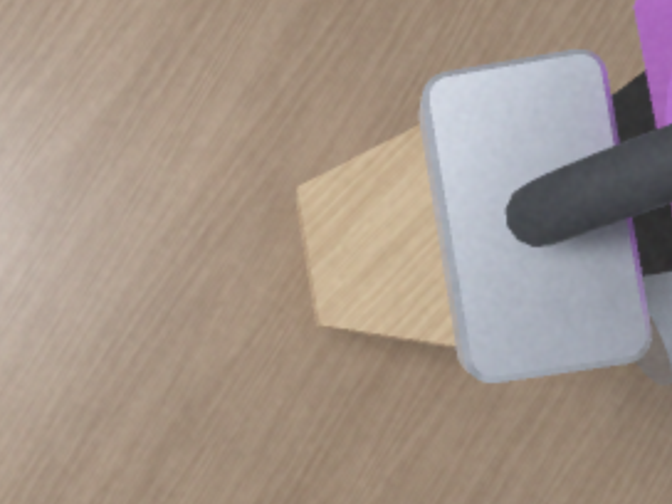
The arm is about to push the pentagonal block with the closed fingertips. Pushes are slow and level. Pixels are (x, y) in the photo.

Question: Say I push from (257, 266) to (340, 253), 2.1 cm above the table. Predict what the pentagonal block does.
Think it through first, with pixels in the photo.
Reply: In the photo, it goes mostly right.
The center of mass is at (398, 244).
The push's line passes through the center of mass.
Pushing right, through the center of mass, slides it with almost no turn.
Answer: It slides along with almost no turn.
